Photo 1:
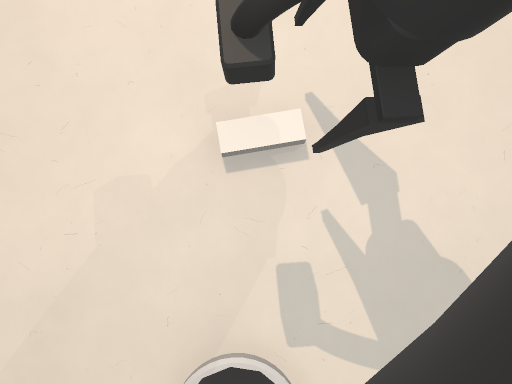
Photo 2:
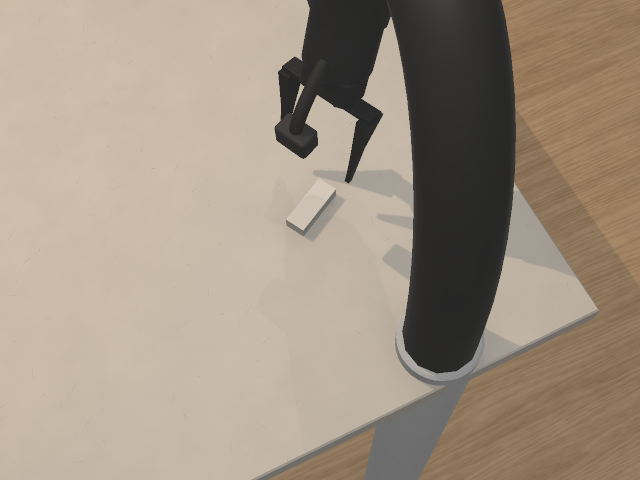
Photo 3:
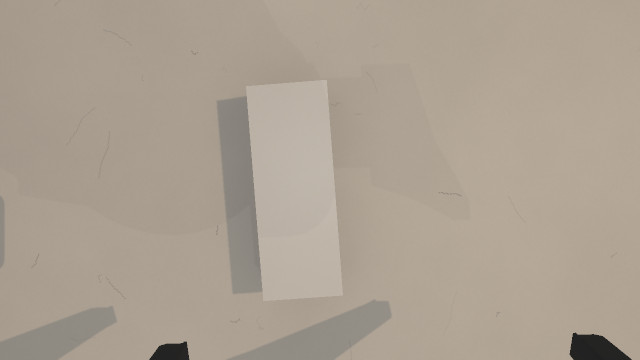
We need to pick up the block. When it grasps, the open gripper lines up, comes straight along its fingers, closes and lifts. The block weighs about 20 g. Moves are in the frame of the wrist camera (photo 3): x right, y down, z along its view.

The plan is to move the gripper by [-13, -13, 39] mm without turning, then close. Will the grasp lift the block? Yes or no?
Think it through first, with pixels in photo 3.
Open fingertips: [183, 259] and [454, 252]
Their height above the table: 8 mm
Way in: clear.
The fingers overlap it by 8 mm from their tips.
Width at the pads: 23 mm
Once gripped, the pads press on it about 5° from head-on.
Weight: about 20 g
Center of mass: [296, 190]
The pads can hold that.
Answer: Yes

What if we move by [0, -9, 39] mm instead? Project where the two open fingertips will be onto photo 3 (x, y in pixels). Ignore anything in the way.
[226, 272] and [497, 265]
